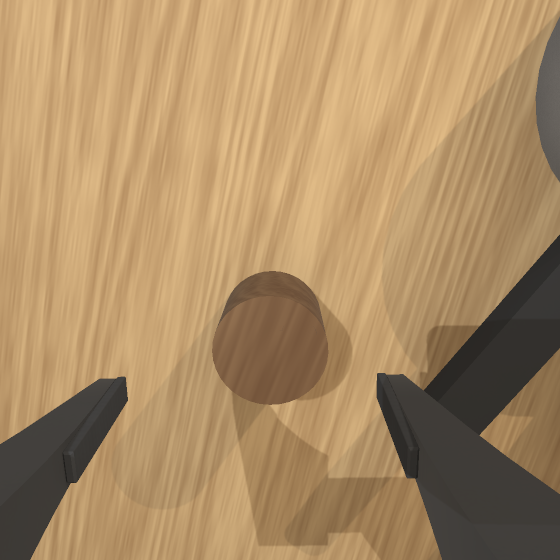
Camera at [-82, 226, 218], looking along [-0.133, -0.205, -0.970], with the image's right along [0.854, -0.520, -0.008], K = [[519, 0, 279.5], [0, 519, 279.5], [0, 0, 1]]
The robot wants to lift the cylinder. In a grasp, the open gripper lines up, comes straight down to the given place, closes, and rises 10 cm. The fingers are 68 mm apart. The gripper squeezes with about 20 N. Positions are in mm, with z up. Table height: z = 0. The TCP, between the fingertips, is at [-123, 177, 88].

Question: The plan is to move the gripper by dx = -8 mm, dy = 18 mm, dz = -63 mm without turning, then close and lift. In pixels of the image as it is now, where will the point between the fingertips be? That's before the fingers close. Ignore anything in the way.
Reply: [219, 287]

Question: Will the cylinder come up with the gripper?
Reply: No

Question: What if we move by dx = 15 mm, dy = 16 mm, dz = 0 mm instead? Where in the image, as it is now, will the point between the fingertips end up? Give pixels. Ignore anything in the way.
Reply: [266, 312]

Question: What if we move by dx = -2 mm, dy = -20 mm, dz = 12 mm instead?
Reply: [283, 472]

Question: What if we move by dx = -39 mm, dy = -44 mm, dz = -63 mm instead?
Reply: [237, 446]

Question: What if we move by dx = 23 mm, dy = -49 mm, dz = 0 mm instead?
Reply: [411, 481]
